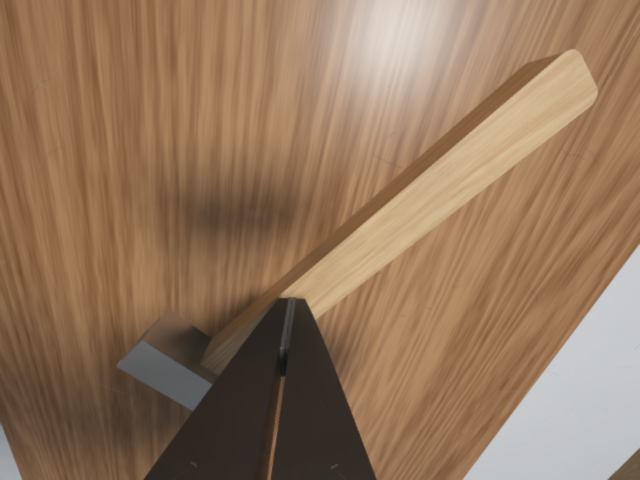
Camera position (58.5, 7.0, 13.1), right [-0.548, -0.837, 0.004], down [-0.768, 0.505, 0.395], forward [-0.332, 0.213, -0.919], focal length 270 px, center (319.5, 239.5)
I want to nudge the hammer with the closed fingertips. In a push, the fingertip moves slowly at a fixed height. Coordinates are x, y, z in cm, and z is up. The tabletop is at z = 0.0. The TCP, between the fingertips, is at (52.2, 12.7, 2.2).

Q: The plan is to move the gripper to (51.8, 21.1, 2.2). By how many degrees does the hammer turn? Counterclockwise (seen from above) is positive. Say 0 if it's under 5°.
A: 13

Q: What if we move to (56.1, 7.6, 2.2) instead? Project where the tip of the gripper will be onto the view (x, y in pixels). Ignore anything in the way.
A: (339, 186)
